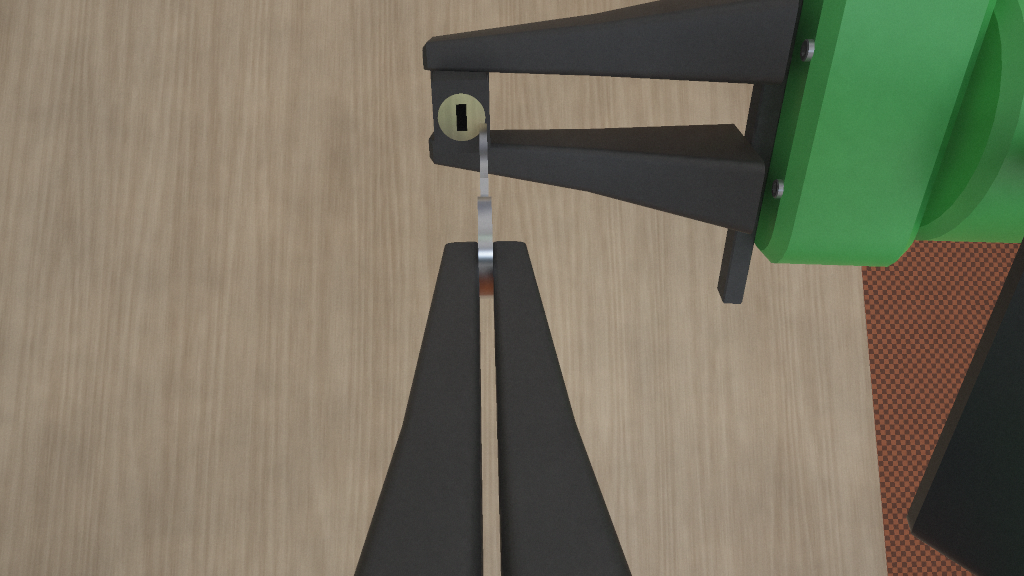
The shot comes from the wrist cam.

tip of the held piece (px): (483, 126)
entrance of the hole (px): (461, 117)
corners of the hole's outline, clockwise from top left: (455, 104), (466, 104), (467, 130), (456, 131)
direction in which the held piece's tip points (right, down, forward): [-0.04, -0.77, 0.63]
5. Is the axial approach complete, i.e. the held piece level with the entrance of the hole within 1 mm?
yes
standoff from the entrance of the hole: 0.5 mm
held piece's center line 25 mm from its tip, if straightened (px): (487, 158)
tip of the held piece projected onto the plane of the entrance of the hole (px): (483, 125)
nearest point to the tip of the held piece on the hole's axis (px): (461, 118)
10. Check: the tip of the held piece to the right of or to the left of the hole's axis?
right
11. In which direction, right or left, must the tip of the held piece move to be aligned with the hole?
left
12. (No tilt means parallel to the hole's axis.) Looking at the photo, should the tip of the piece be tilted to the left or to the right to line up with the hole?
To the left.
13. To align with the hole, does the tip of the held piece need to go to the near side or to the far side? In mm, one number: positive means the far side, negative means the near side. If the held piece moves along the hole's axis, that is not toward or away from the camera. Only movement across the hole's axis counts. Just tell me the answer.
-2.5
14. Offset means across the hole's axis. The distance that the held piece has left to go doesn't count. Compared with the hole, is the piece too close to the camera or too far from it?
Too far
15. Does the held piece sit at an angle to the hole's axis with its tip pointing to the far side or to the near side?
near side
